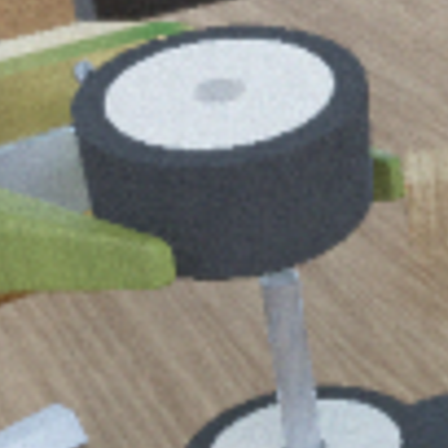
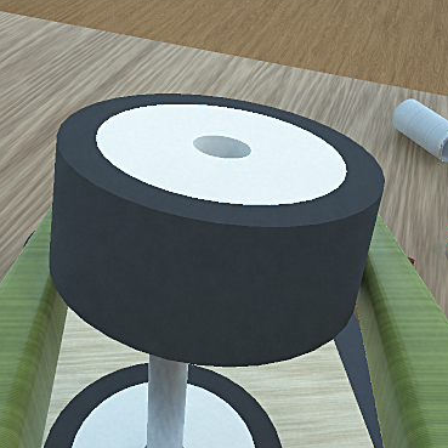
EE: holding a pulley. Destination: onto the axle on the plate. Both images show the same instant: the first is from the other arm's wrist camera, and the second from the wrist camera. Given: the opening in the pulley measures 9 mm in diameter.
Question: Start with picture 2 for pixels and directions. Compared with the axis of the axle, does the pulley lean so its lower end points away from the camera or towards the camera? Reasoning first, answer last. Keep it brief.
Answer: Lower end at [203, 267]
20 mm back along its center line: [220, 154]
If it were straight, that would be at [211, 163]
The difference has a component of 10.3 px away from the camera
At about 3.48 px/mm, that's 10.3 / 3.48 = 3.0 mm
Its top leans asin(3.0 / 20) = 9° that way, so its lower end points towards the camera
Answer: Towards
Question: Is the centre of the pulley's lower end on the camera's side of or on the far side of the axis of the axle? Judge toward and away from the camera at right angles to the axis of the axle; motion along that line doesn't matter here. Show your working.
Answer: Picture 2: lower end at [203, 267], axle at [170, 318]
Picture 1: lower end at [234, 202], axle at [278, 272]
Let g be the gap along the axis, d the offset away from picture 2's camera, and s the offset to the right in picture 2
s ≈ 5.0 mm
In picture 2 it looks 8.1 mm out along the axis: 0.71 g + 0.7 d - 0.02 s = 8.1
In picture 1 it looks 13.0 mm out along the axis: 0.91 g - 0.34 d - 0.24 s = 13.0
Solving: g = 14.5 mm, d = -3.0 mm
Answer: Camera's side
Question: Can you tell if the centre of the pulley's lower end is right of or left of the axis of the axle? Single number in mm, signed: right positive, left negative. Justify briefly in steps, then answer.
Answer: Lower end at [203, 267], axle at [170, 318]
Gap along the axis ≈ 14.5 mm
Pushed straight on, it lands at [198, 332]
Its miss has a component of 28.8 px right
Scale that way ≈ 5.73 px/mm
Offset = 28.8 / 5.73 = 5.0 mm
Answer: +5.0
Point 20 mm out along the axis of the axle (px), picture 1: [262, 167]
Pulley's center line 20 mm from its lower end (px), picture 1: [220, 98]
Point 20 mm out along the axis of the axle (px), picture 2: [175, 227]
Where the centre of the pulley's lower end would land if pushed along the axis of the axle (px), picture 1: [246, 278]
